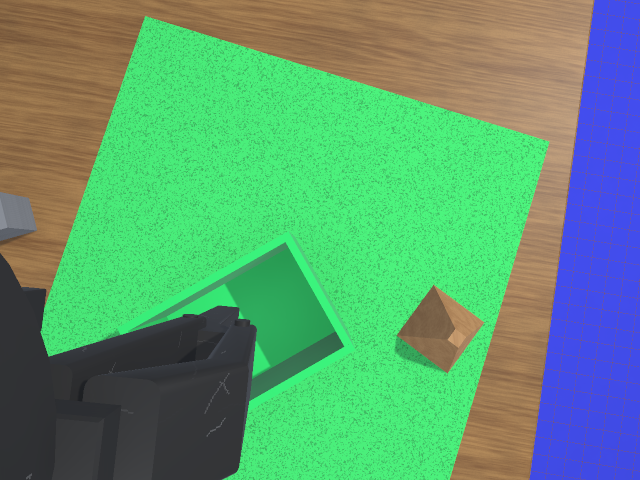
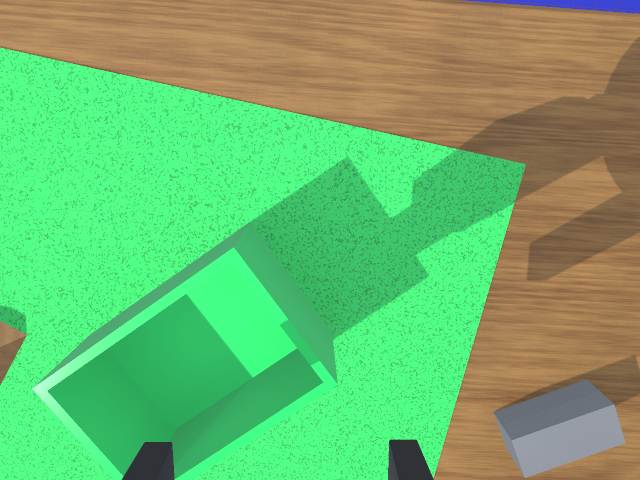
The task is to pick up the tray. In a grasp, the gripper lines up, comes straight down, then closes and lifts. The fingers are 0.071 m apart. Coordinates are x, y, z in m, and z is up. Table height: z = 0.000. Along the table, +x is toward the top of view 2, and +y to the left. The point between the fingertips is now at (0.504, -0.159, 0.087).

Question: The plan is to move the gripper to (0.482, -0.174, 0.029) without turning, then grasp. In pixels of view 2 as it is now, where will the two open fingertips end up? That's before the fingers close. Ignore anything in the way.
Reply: (242, 426) and (401, 424)

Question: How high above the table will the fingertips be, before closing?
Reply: 0.029 m

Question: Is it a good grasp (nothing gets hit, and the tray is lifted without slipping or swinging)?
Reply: No.

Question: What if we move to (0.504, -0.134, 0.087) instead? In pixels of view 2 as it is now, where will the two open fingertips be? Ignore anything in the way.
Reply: (98, 466) and (313, 464)

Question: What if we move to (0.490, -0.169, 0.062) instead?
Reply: (218, 456) and (403, 454)

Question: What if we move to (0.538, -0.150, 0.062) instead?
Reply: (159, 337) and (354, 336)

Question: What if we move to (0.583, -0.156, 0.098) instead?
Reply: (134, 238) and (389, 237)

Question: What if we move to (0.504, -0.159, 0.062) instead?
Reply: (190, 424) and (378, 422)

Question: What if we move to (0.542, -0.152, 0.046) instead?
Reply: (176, 312) and (357, 311)
